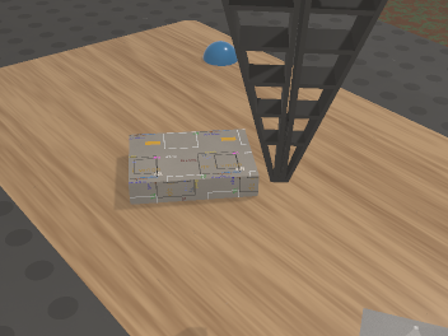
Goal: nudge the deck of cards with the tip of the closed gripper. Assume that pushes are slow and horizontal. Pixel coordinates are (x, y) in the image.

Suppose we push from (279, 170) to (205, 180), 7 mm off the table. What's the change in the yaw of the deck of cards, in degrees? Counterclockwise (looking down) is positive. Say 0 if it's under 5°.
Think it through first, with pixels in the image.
In the image, it goes mostly left.
The center of mass is at (191, 164).
The push's line passes below the center of mass.
Pushing left, below the center of mass, turns it clockwise.
Answer: -27
